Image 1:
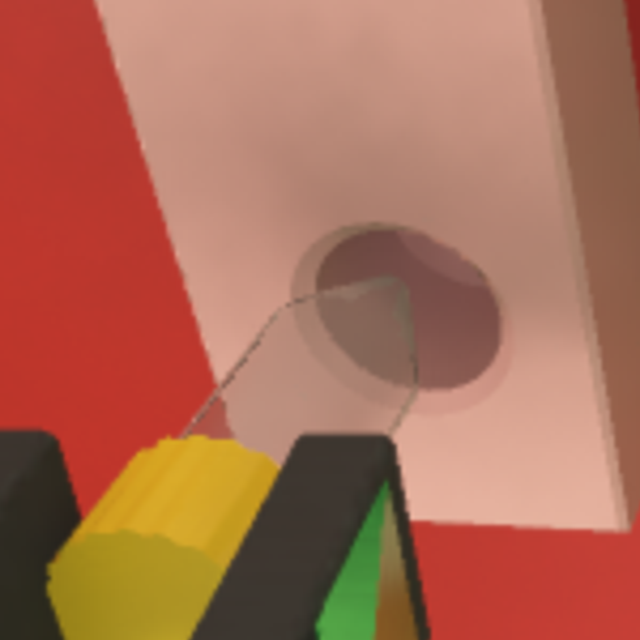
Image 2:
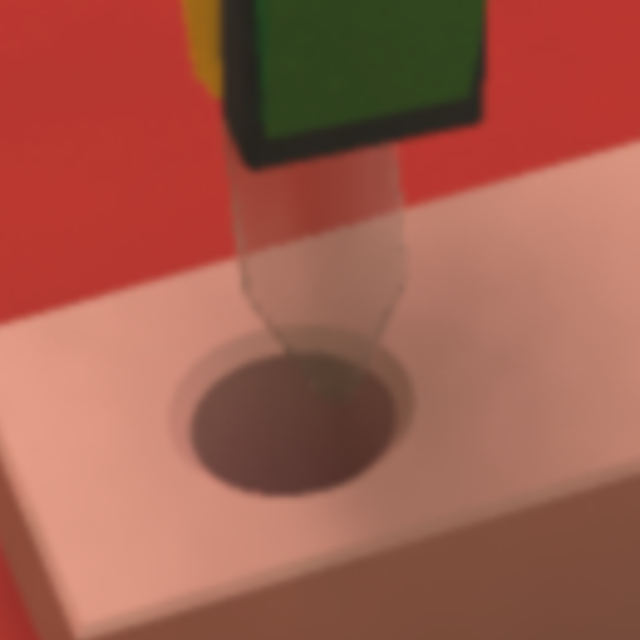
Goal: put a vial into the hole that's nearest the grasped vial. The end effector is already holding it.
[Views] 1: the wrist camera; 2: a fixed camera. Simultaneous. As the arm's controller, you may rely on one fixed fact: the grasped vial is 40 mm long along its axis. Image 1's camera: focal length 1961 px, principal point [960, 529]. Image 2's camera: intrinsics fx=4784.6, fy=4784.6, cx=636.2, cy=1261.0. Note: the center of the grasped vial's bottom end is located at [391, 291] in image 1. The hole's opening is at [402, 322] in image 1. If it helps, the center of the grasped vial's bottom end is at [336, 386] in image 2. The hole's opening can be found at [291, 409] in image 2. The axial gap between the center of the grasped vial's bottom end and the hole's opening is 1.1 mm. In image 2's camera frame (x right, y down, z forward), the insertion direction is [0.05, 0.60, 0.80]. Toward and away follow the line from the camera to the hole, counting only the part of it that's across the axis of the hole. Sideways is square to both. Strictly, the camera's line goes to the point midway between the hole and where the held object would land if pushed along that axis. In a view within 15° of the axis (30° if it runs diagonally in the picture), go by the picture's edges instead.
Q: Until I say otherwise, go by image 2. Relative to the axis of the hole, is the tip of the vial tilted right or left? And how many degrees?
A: Left, 1 degree
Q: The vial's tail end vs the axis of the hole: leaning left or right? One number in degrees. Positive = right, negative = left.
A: 1
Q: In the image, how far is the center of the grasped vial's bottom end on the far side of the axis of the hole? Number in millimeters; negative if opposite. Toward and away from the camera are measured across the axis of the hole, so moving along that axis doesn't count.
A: 0.6
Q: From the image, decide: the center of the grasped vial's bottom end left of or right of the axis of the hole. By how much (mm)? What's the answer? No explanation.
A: Right, 3.4 mm
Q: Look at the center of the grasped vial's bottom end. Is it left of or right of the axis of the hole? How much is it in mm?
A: Right, 3.4 mm
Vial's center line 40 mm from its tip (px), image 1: [163, 623]
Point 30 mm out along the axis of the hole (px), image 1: [252, 564]
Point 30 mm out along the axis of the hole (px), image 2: [241, 79]
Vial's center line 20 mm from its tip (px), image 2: [312, 168]
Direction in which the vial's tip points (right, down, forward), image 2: [0.03, 0.61, 0.80]
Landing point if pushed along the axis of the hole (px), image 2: [338, 397]
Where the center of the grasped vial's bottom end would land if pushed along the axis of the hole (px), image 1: [395, 284]
